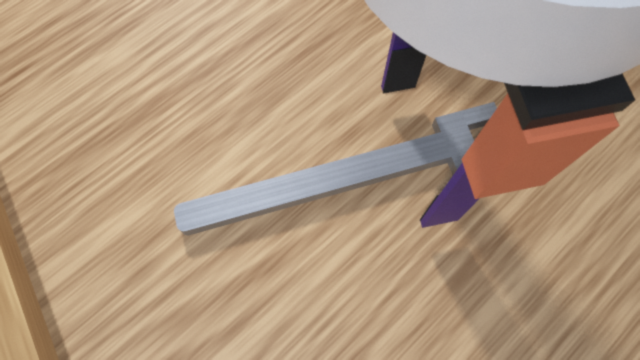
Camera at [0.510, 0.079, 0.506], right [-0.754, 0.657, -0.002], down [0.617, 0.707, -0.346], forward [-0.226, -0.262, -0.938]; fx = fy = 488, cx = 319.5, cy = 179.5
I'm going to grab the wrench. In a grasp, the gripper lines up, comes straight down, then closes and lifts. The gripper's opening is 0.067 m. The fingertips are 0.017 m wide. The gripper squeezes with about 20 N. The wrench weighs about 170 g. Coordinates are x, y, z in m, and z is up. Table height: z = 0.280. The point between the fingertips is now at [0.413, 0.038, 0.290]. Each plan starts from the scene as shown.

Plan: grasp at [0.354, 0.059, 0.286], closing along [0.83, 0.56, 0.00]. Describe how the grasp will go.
A finger catches its edge, and pushes it aside.

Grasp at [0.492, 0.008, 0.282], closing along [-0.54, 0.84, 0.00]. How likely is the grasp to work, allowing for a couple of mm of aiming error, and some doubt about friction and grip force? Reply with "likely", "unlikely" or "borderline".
borderline

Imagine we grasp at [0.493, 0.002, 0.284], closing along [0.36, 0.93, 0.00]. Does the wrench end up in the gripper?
Yes.

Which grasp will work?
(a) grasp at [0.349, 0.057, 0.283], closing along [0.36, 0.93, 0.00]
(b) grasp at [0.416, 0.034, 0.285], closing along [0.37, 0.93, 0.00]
(b)

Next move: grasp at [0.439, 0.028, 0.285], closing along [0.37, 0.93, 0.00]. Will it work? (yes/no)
yes

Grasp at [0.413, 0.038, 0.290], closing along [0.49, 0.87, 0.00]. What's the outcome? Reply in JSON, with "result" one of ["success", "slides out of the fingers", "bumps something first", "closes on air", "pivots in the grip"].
{"result": "closes on air"}

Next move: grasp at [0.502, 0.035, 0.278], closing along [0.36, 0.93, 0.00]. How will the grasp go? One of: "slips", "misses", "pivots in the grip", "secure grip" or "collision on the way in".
collision on the way in

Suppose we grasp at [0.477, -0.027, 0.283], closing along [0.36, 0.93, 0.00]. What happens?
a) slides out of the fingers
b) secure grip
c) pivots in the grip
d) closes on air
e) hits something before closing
e
